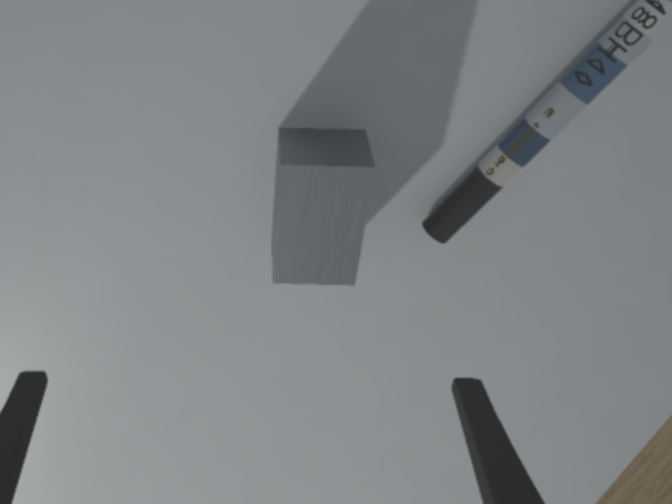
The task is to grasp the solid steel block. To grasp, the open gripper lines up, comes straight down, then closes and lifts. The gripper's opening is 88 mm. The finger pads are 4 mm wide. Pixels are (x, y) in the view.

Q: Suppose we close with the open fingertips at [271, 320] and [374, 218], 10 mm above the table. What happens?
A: A finger catches its edge, and pushes it aside.
